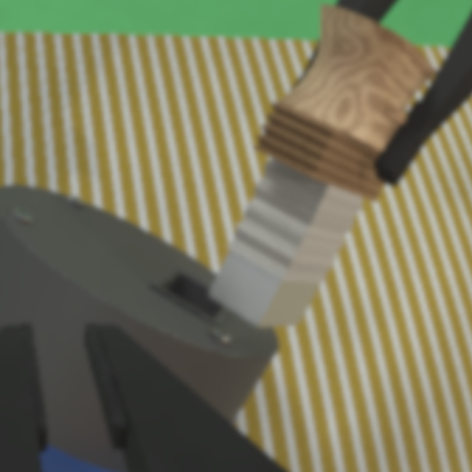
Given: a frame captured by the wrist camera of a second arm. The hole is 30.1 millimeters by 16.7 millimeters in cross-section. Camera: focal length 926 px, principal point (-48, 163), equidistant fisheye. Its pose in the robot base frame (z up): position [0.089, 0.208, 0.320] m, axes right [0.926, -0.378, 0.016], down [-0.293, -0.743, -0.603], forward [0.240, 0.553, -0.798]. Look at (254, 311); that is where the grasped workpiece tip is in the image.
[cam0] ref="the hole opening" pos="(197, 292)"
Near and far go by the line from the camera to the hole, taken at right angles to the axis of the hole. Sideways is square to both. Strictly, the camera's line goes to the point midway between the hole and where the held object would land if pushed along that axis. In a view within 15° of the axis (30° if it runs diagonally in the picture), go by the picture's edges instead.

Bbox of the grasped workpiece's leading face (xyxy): [208, 297, 296, 327]
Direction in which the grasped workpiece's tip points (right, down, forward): [-0.39, 0.90, 0.18]
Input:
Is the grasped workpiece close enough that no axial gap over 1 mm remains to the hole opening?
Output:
No
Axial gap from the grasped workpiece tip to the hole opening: 8.7 mm
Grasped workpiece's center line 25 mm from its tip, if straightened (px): (301, 230)
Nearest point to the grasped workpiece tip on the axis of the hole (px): (211, 267)
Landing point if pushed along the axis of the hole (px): (238, 339)
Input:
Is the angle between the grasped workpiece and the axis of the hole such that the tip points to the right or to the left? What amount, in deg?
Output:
Right, 3°
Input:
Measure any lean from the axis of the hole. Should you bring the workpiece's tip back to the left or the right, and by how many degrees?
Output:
The left, 3°
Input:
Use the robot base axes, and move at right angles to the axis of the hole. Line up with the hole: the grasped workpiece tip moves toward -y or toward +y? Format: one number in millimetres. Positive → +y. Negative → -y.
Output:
22.7
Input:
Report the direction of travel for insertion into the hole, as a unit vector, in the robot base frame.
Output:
[-0.59, -0.36, -0.72]
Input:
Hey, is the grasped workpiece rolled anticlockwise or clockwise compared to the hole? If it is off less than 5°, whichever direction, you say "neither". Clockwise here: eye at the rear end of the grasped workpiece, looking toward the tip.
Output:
Clockwise
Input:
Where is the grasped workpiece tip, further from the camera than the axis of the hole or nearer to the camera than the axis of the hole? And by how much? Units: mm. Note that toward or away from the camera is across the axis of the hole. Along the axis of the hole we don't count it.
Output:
Hard to tell from this view: somewhere between 31.0 mm nearer and 17.0 mm nearer. A closer look or another angle would help.
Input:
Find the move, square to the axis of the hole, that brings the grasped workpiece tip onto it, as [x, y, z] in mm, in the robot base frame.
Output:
[4.2, 22.7, -14.6]
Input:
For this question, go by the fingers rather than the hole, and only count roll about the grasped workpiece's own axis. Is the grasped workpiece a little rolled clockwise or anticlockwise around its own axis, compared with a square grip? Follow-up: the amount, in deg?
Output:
Anticlockwise, 2°
